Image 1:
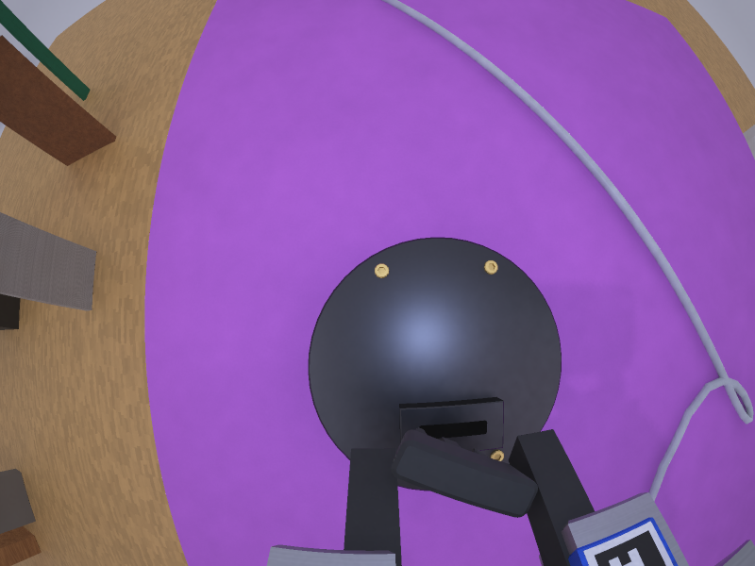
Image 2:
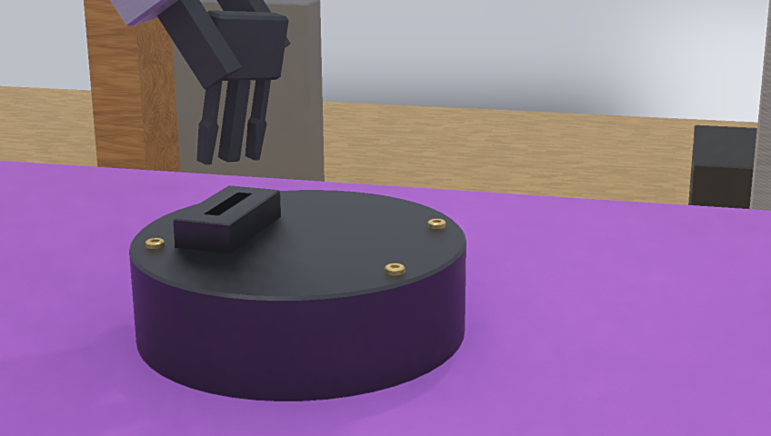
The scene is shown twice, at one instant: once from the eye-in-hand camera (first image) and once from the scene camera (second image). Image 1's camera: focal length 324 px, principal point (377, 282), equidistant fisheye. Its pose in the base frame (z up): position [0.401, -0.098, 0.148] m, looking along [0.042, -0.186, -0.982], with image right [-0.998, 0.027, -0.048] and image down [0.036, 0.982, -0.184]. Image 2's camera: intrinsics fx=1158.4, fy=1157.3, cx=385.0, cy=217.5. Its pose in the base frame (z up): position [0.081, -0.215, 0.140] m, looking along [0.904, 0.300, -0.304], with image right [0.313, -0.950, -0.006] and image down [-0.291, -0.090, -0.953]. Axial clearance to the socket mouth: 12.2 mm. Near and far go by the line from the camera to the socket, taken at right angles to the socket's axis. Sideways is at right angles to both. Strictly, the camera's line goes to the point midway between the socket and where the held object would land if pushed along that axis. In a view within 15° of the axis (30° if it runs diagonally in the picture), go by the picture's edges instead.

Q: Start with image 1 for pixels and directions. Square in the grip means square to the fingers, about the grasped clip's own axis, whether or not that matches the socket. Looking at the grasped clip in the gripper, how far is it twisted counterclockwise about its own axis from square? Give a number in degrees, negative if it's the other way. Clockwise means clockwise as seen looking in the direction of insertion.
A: -25
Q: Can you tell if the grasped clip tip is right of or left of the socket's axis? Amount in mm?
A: 4.8 mm left
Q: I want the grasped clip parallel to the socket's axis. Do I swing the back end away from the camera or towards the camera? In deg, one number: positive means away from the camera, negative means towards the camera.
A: 10
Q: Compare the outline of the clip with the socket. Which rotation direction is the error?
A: Clockwise
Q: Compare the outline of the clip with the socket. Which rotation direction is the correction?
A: Counterclockwise
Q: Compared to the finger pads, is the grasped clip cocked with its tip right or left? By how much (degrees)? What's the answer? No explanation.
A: 6° right
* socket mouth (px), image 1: (453, 430)
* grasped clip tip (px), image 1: (446, 446)
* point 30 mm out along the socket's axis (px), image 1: (474, 459)
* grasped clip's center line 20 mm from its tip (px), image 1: (453, 458)
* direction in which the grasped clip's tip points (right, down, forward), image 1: [0.12, 0.34, 0.93]
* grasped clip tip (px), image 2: (228, 160)
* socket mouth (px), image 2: (228, 203)
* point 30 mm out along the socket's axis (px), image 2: (223, 105)
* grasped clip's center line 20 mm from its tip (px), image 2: (237, 95)
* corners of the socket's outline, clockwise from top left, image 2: (202, 214), (237, 192), (253, 193), (218, 215)
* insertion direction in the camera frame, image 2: [0.01, 0.95, 0.30]
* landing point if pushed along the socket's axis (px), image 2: (230, 198)
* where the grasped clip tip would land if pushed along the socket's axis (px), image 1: (440, 435)
